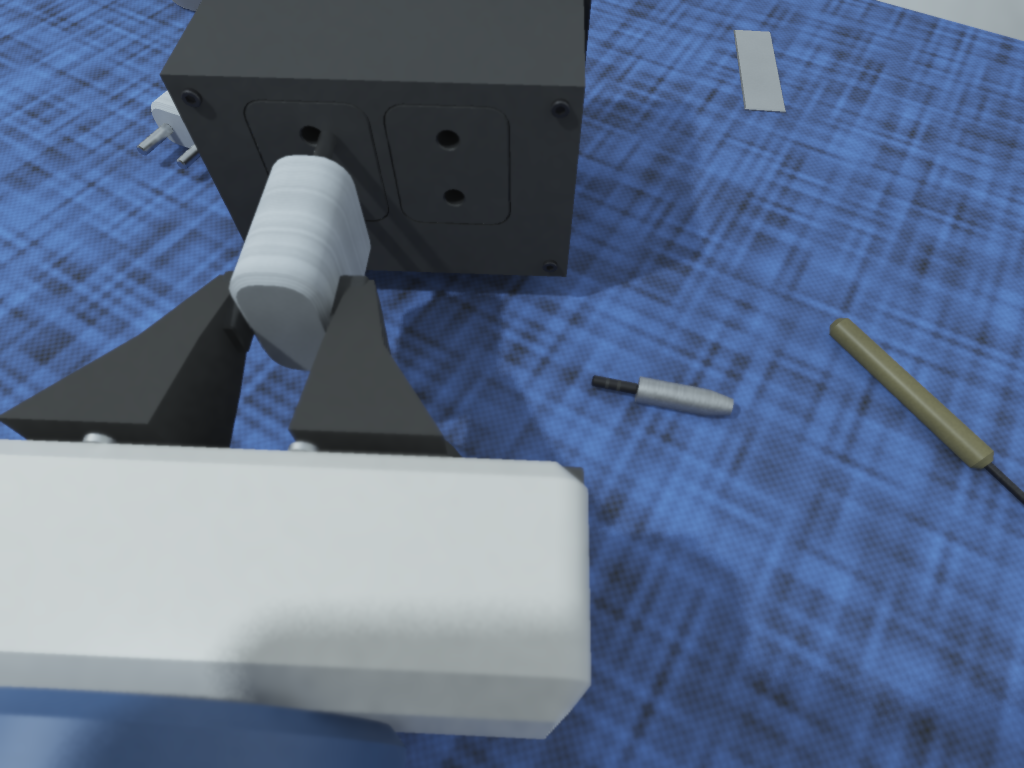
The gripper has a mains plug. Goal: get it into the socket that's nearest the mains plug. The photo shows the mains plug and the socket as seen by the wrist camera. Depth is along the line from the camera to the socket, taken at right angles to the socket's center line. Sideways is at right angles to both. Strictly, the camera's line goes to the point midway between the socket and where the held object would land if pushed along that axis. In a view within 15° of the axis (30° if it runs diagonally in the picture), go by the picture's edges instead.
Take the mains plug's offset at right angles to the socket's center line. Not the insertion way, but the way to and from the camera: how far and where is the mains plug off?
2.1 mm too close to the camera
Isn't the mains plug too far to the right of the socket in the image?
Yes
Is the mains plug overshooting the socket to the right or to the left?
right
